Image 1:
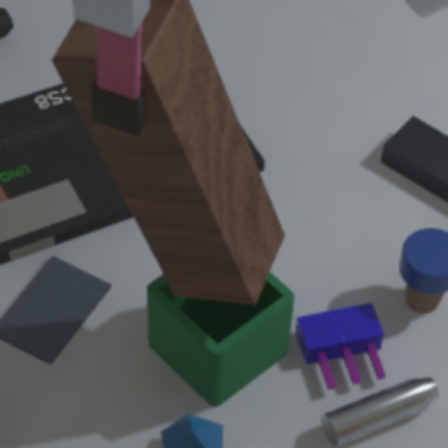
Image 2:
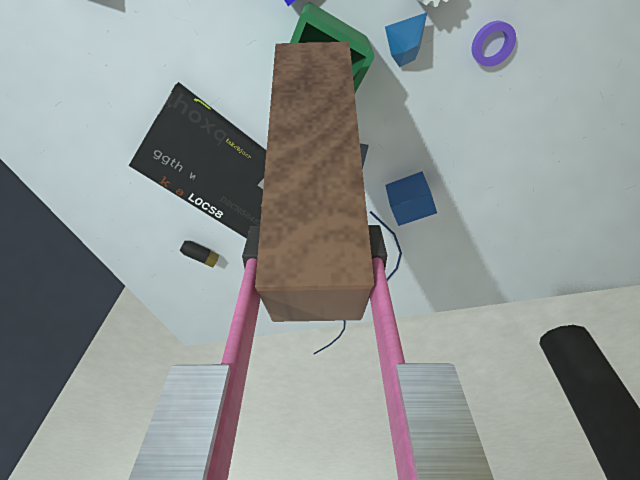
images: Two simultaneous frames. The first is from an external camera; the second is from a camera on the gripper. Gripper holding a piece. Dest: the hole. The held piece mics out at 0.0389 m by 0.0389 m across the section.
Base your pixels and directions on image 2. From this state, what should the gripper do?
Tilt the piece's rear end 2.3° to the left and 19.4° toward the top of the picture, pivoting on its leading end. Turn it 26.9° clockwise, as seen from its rear end. Shift the piece 4.8 mm to the right and 2.4 mm toward the bottom of the picture. Then push it straight in.
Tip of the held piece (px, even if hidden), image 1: [230, 266]
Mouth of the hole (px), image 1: [220, 291]
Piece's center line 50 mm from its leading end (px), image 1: [194, 188]
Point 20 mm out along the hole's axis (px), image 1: [222, 264]
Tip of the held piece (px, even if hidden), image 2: [313, 75]
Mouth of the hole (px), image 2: [322, 73]
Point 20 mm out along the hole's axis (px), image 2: [321, 83]
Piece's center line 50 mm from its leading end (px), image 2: [314, 137]
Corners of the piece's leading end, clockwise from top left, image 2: [277, 44], [347, 42], [343, 101], [284, 103]
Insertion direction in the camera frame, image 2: [0.02, -0.66, 0.75]
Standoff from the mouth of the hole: 13.9 mm
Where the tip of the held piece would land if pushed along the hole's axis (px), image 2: [314, 68]
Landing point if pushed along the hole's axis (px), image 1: [229, 285]

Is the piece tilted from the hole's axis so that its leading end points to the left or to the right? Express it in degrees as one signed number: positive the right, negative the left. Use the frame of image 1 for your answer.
19.1

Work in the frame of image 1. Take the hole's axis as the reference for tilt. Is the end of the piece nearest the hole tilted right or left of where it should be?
right
